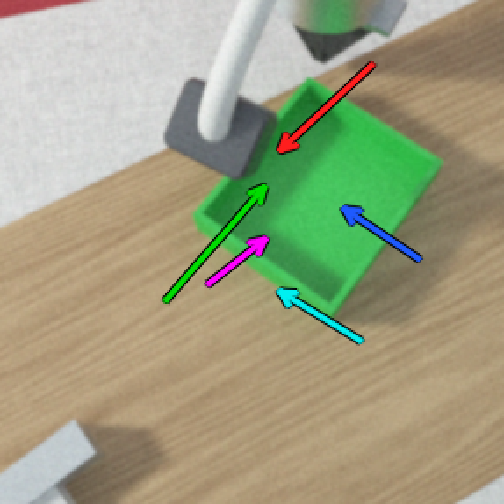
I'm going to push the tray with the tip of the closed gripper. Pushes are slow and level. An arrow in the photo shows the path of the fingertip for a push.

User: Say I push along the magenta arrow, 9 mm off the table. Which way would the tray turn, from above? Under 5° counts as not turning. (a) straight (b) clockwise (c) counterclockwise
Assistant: a
